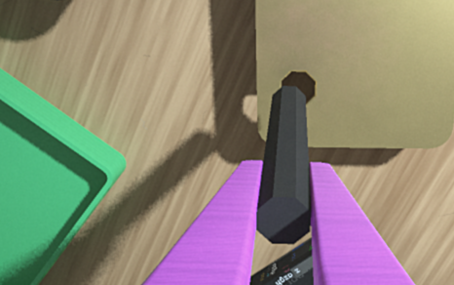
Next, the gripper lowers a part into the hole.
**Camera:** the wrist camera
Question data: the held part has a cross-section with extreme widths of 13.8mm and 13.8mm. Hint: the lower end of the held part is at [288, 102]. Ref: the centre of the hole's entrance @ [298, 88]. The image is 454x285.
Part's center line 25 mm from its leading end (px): [287, 123]
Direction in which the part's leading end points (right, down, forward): [-0.01, -0.40, 0.92]
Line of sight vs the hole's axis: 12.3°
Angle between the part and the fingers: 0.3°
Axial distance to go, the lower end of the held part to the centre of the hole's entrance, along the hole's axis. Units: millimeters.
Can't tell exactly when looking along the axis: probably 13 to 38 mm. A look from the side would help.
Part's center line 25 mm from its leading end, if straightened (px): [286, 118]
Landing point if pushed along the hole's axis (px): [290, 88]
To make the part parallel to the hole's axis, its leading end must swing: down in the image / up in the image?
Down
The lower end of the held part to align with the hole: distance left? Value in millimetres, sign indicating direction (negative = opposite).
-3.6
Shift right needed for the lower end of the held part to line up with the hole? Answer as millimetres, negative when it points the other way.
3.6
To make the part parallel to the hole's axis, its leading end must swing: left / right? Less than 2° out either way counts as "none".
none
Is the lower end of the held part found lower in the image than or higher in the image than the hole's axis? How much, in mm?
0.0 mm
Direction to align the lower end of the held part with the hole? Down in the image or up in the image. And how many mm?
0.0 mm
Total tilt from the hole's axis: 5.2°
